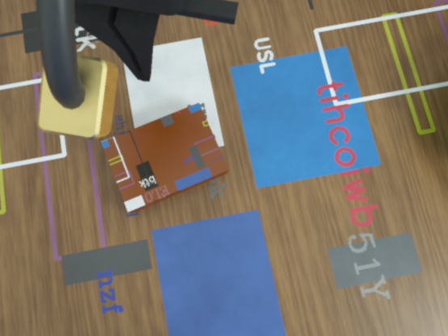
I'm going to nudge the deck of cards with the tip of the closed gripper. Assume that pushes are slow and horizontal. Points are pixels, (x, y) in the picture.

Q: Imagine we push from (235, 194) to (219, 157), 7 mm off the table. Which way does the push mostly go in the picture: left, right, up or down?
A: up

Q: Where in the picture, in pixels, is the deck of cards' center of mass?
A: (165, 157)

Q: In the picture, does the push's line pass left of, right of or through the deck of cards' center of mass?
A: Right of it

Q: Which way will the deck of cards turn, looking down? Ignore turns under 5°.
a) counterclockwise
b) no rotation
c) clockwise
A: a
